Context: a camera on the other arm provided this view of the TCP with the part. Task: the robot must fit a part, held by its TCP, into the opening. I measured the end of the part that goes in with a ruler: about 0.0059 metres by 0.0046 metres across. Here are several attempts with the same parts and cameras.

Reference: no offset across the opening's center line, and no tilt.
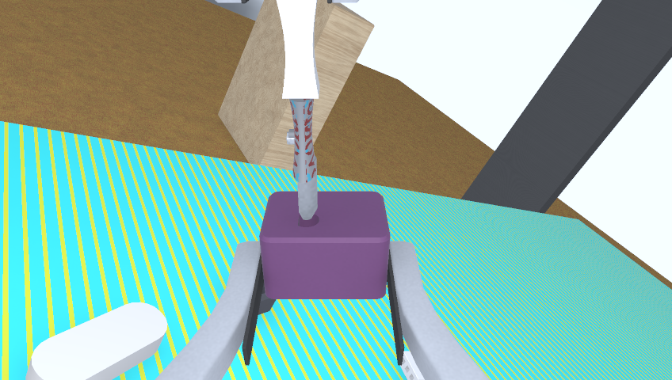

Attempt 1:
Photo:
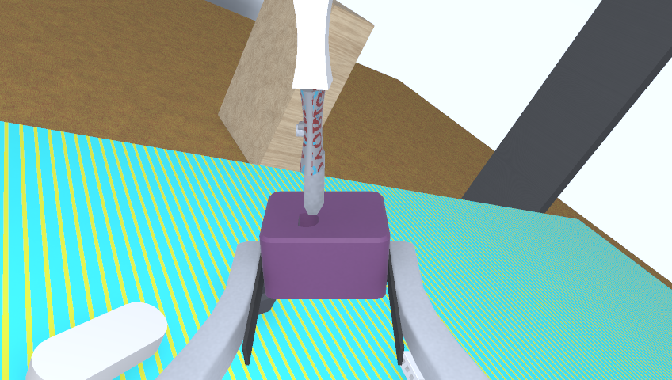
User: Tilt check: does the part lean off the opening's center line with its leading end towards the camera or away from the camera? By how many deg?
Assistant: Towards, 2.2°
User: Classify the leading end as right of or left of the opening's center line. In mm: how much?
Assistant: Right, 1.5 mm
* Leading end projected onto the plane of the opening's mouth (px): (312, 220)
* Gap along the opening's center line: 2.5 mm

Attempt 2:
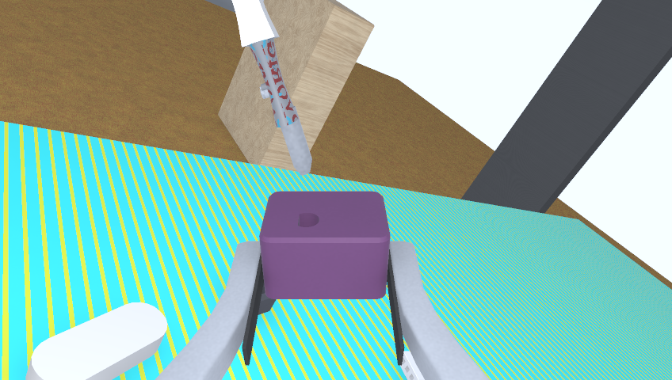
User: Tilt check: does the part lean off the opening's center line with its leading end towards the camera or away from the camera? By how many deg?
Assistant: Towards, 12.8°
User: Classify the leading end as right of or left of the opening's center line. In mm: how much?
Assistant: Left, 0.1 mm
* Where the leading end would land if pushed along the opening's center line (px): (306, 211)
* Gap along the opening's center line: 11.5 mm

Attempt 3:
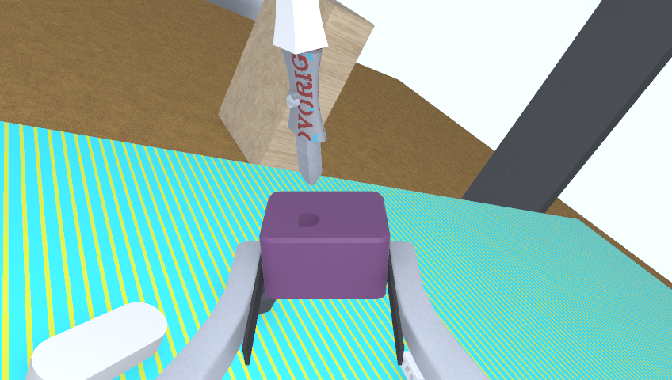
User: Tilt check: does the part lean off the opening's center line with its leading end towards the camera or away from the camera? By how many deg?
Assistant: Away, 3.4°
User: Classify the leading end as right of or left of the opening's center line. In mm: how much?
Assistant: Right, 1.4 mm
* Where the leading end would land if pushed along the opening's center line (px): (311, 221)
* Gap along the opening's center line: 11.7 mm

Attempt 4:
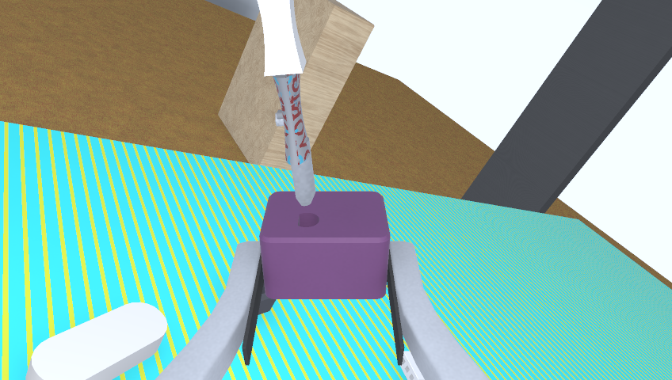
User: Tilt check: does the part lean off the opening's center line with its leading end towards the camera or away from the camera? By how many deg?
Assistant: Towards, 0.5°
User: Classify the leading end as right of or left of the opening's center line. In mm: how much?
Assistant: Left, 0.2 mm
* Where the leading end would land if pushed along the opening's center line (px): (306, 225)
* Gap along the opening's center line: 6.9 mm

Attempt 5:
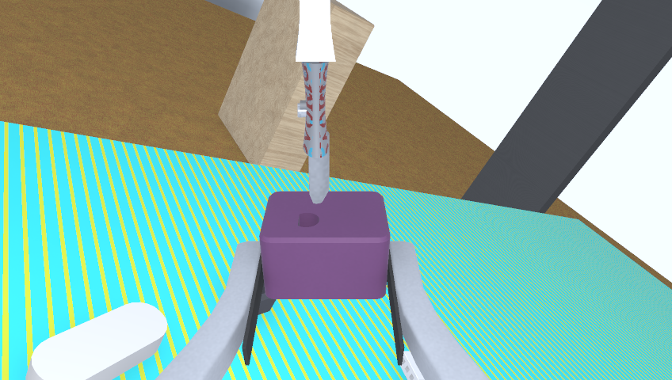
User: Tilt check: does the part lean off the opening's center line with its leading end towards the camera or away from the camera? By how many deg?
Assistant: Towards, 2.9°
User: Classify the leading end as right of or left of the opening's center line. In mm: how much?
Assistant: Right, 2.6 mm
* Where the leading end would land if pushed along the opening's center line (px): (317, 233)
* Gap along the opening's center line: 9.7 mm

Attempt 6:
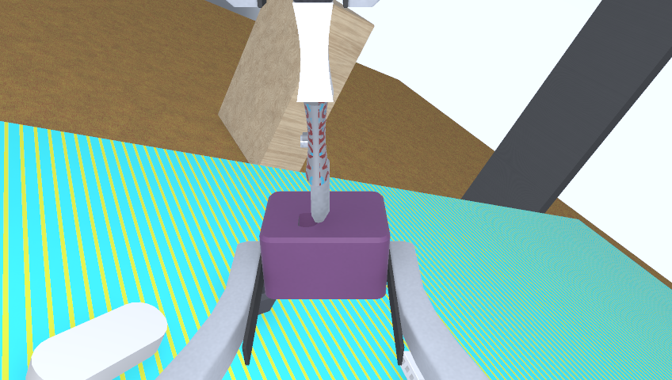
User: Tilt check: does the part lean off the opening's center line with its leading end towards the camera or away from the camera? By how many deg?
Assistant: 0.0°
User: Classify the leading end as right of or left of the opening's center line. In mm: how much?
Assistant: Right, 3.1 mm
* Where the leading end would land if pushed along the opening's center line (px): (318, 220)
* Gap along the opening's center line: 0.2 mm

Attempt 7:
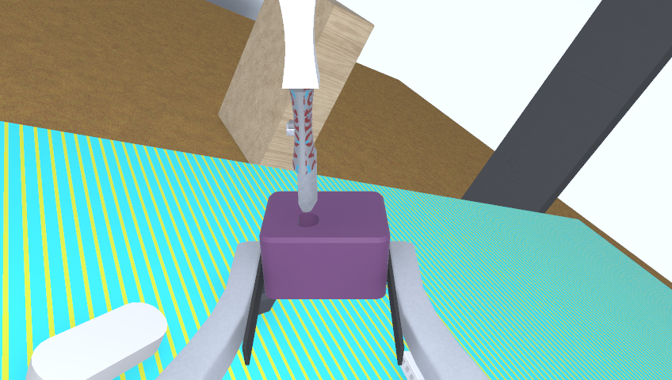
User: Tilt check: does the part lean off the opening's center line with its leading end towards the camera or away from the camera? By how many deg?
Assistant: Away, 0.4°
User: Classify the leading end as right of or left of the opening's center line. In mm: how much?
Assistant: 0.0 mm
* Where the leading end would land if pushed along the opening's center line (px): (306, 219)
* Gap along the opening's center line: 3.0 mm
